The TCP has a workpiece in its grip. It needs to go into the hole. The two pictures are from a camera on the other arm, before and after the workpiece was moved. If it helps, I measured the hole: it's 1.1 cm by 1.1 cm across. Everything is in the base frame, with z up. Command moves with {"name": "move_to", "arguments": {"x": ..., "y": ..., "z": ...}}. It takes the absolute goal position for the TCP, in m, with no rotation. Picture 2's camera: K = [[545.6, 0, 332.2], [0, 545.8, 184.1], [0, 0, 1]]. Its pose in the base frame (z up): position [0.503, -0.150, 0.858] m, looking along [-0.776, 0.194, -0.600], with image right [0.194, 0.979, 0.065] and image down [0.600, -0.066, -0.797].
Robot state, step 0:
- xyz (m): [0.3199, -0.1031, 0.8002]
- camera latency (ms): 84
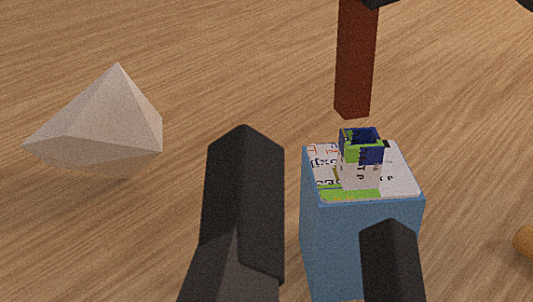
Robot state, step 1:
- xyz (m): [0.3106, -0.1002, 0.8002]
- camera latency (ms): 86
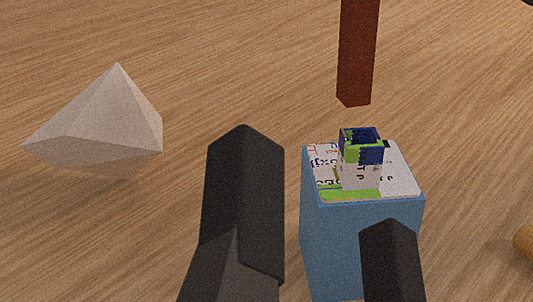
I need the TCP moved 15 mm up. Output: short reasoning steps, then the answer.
Now at [0.3106, -0.1002, 0.8002]
Move by [0.0000, 0.0000, 0.0150]
x: 0.3106 + 0.0000 = 0.3106
y: -0.1002 + 0.0000 = -0.1002
z: 0.8002 + 0.0150 = 0.8152
Final answer: {"name": "move_to", "arguments": {"x": 0.3106, "y": -0.1002, "z": 0.8152}}
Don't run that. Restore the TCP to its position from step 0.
{"name": "move_to", "arguments": {"x": 0.3199, "y": -0.1031, "z": 0.8002}}
